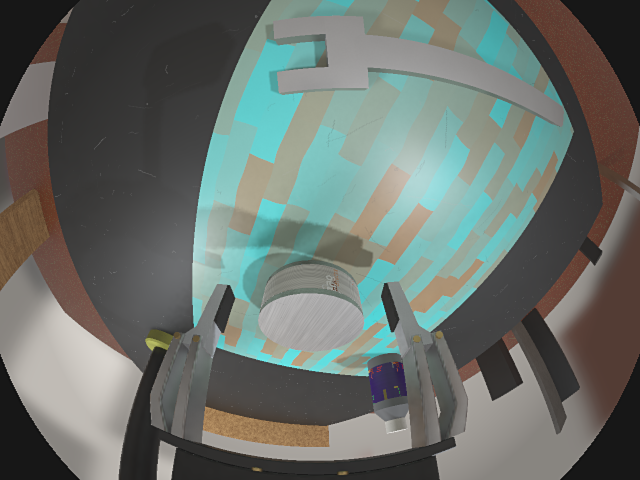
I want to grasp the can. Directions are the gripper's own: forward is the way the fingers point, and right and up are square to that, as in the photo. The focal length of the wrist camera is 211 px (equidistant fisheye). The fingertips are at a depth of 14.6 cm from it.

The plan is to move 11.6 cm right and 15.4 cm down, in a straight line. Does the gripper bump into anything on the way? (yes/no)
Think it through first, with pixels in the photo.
Path of the gripper's tip: [306, 292] to [402, 363]
Height above the table: 2.7 cm to 2.7 cm
After 2.7 cm, a finger hits the can at [260, 315].
Answer: yes

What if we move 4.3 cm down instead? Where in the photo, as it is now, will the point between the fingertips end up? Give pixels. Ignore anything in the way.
[309, 326]

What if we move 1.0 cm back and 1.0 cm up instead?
[304, 292]

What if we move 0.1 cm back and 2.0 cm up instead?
[304, 273]

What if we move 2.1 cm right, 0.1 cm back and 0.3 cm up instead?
[336, 290]
